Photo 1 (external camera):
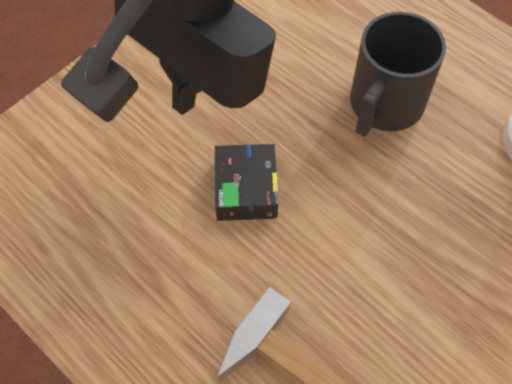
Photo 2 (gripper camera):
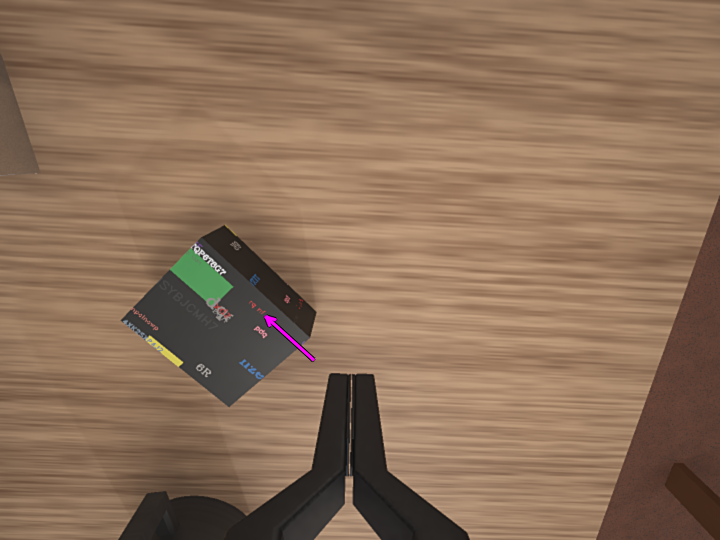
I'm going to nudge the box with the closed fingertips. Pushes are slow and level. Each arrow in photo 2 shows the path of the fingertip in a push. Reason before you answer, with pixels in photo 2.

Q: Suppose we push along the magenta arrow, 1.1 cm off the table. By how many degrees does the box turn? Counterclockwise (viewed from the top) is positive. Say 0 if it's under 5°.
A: Center of mass: (227, 315)
Path: (313, 359) to (266, 317)
Looking along the push, its line passes 1.2 cm right of the center of mass.
Pushing on the right turns it counterclockwise.
Answer: 16
